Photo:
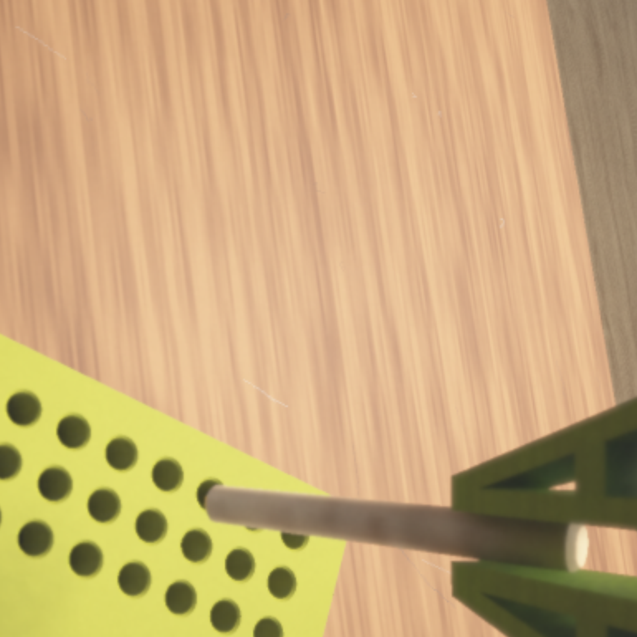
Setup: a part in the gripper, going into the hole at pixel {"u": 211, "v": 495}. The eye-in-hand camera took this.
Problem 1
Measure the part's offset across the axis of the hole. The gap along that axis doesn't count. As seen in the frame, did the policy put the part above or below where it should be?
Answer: Below
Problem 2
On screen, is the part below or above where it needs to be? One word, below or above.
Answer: below
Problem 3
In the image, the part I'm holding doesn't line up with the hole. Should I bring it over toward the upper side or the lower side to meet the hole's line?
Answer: upper
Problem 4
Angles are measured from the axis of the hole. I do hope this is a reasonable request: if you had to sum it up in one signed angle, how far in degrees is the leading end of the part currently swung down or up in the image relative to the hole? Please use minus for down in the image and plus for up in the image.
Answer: +8°
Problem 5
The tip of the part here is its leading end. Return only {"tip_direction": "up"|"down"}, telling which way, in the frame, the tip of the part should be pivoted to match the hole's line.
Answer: {"tip_direction": "down"}
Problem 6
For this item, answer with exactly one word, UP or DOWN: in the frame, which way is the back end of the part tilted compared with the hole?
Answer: DOWN
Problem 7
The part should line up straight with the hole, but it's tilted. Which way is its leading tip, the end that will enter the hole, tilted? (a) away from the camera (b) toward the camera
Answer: b
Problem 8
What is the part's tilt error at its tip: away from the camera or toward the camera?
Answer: The tip is off by 20° toward the camera.
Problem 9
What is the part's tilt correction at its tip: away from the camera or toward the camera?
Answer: The tip needs 20° away from the camera.
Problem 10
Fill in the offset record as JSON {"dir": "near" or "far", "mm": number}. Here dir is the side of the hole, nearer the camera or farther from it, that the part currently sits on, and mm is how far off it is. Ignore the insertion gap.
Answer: {"dir": "near", "mm": 17}
